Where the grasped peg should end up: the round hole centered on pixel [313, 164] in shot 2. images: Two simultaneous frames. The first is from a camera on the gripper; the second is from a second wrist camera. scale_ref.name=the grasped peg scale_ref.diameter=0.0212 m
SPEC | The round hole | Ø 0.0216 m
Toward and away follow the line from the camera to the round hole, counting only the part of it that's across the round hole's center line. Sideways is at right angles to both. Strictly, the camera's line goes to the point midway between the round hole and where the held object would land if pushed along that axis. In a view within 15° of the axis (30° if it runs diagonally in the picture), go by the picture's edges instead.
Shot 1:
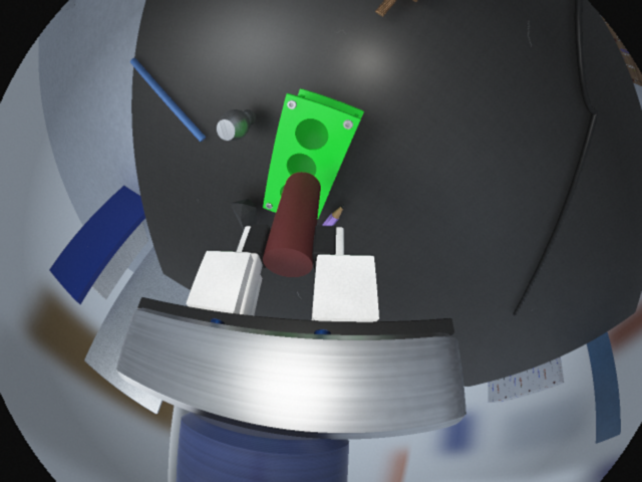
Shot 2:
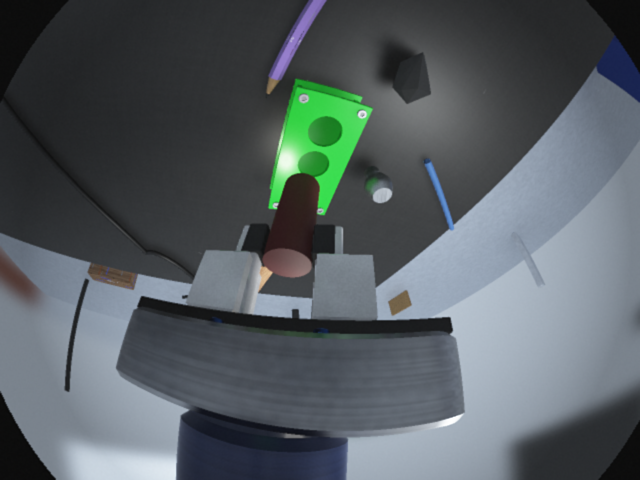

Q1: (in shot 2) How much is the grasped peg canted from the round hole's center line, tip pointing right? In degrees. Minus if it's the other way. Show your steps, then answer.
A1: Tip at [302, 187]
50 mm back along its center line: [288, 255]
If it were straight, that would be at [308, 259]
The difference has a component of 19.3 px left
At about 2.25 px/mm, that's 19.3 / 2.25 = 8.6 mm
Its tail end leans asin(8.6 / 50) = 10° that way, so its tip points right
So: 10
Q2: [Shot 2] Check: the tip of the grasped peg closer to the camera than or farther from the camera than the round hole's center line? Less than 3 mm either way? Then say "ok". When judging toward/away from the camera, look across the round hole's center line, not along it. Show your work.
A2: Shot 2: tip at [302, 187], round hole at [313, 164]
Shot 1: tip at [302, 187], round hole at [301, 167]
Let g be the gap along the axis, d the offset away from shot 2's camera, and s the offset to the right in shot 2
s ≈ -9.0 mm
In shot 2 it looks 12.4 mm out along the axis: 0.55 g + 0.83 d + 0.04 s = 12.4
In shot 1 it looks 8.9 mm out along the axis: 0.54 g - 0.67 d + 0.51 s = 8.9
Solving: g = 24.2 mm, d = -0.6 mm
So: ok
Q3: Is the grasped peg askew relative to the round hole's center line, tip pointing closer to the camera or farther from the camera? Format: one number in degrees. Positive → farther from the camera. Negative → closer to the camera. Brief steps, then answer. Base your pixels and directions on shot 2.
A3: Tip at [302, 187]
50 mm back along its center line: [288, 255]
If it were straight, that would be at [308, 259]
The difference has a component of 4.6 px closer to the camera
At about 1.26 px/mm, that's 4.6 / 1.26 = 3.7 mm
Its tail end leans asin(3.7 / 50) = 4° that way, so its tip points farther from the camera
So: 4
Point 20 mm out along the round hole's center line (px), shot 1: [291, 181]
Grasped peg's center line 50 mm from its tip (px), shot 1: [289, 255]
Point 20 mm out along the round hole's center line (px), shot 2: [316, 182]
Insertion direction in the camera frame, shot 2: [-0.13, -0.81, 0.57]
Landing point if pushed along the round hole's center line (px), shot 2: [300, 165]
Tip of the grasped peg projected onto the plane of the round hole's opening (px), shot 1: [314, 169]
